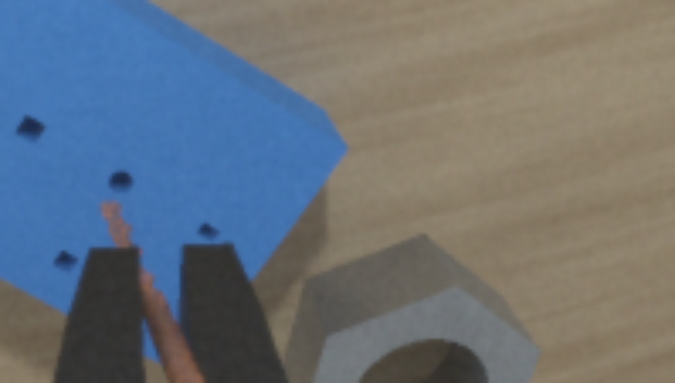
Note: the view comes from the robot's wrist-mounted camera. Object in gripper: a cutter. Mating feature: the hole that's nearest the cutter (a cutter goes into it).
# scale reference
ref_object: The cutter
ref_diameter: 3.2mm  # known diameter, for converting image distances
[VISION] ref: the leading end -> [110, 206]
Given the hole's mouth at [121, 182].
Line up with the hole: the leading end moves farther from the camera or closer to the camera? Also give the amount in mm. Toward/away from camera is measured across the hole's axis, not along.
0 mm

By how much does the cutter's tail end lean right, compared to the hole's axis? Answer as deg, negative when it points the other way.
8

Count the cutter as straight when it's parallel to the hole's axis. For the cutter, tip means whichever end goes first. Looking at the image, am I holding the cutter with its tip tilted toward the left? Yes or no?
Yes

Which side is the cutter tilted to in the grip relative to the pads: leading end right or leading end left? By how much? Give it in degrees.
left, 8°

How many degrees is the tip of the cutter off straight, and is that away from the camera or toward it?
2°, away from the camera

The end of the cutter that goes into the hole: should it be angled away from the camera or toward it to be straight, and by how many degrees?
Toward the camera, 2°

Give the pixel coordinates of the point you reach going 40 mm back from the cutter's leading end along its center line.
[167, 339]

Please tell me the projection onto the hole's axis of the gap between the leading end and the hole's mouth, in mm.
8 mm

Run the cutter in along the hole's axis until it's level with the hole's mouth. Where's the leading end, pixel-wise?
[110, 184]

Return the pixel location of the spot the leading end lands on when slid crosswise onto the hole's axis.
[121, 204]
